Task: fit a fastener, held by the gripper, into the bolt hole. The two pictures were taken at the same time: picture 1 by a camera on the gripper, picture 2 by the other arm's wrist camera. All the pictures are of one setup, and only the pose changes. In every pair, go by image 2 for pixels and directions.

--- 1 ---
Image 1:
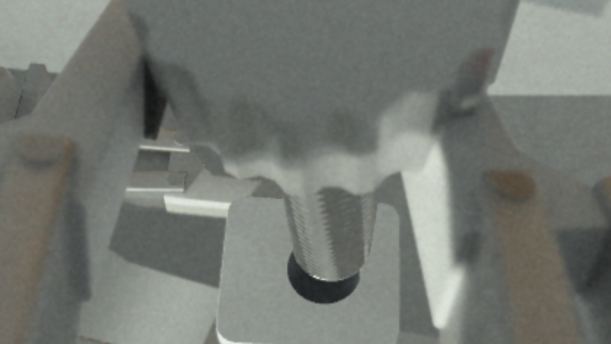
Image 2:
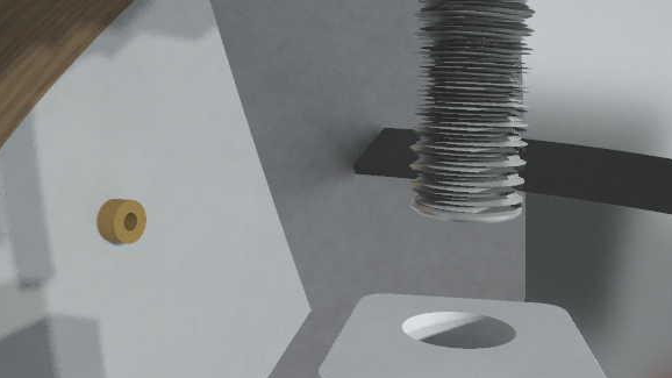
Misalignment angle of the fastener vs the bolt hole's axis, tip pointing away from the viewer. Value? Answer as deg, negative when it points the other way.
6.2

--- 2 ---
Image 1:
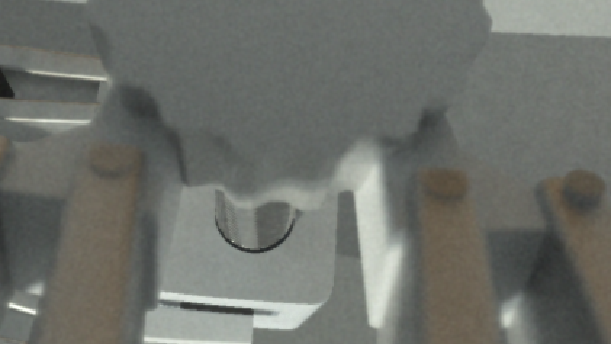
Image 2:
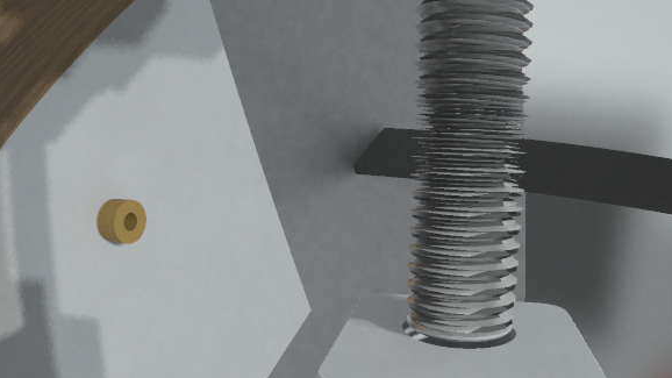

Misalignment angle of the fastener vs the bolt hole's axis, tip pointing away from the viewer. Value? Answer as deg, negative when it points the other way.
0.0

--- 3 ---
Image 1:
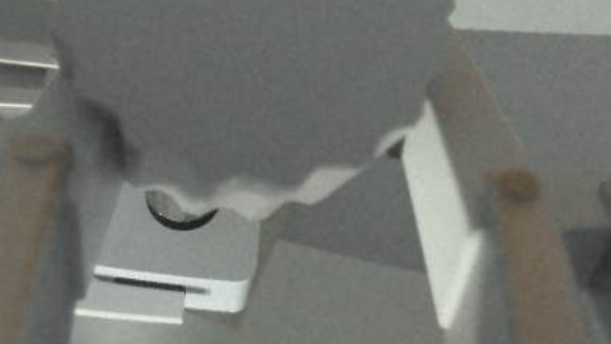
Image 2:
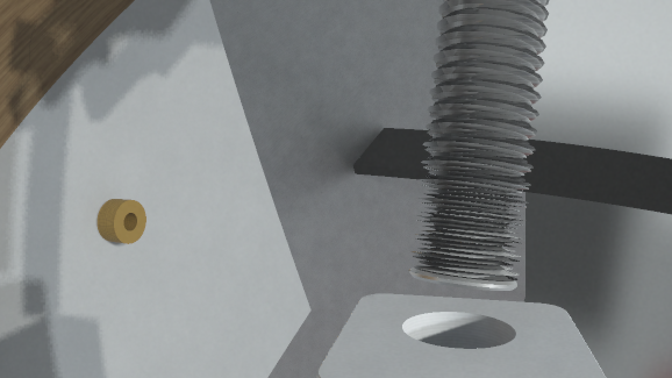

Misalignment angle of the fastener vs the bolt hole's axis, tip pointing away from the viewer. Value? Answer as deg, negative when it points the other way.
-8.0
